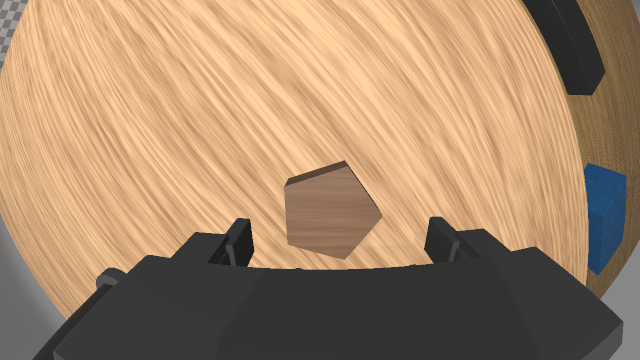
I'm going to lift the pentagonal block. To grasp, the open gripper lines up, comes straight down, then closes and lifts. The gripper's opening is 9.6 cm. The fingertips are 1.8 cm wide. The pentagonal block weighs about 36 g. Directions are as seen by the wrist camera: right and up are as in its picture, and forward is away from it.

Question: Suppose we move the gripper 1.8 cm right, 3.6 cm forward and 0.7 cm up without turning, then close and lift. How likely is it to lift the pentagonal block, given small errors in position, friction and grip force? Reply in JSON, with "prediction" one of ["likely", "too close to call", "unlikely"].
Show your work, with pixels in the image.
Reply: Open fingertips: [291, 214] and [428, 211]
Their height above the table: 1.5 cm
Way in: a finger hits the pentagonal block at [290, 230].
Answer: {"prediction": "unlikely"}

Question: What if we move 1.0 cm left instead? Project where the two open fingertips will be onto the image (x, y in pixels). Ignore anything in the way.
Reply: [235, 235] and [409, 234]

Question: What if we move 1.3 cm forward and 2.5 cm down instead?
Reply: [260, 270] and [414, 268]
